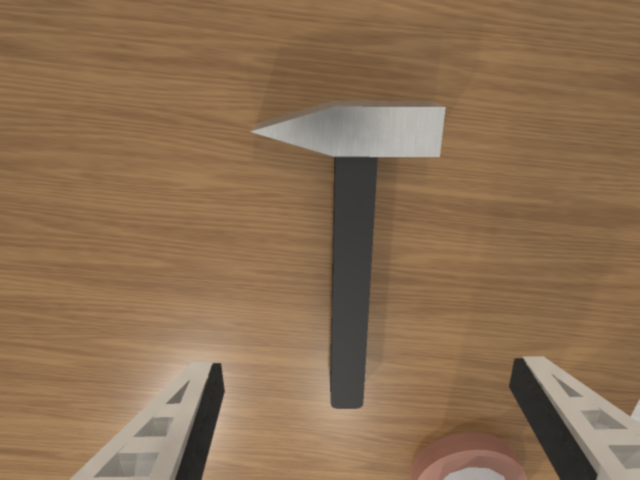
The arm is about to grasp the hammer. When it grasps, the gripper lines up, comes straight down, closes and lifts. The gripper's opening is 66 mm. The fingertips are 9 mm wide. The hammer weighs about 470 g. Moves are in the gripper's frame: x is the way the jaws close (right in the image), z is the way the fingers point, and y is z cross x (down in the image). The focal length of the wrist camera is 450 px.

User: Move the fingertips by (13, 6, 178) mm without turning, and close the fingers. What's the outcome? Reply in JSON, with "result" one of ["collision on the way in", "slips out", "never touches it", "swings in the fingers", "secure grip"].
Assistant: {"result": "secure grip"}

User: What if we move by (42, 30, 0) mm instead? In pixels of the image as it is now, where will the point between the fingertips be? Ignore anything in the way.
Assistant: (528, 465)

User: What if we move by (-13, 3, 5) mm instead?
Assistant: (311, 371)
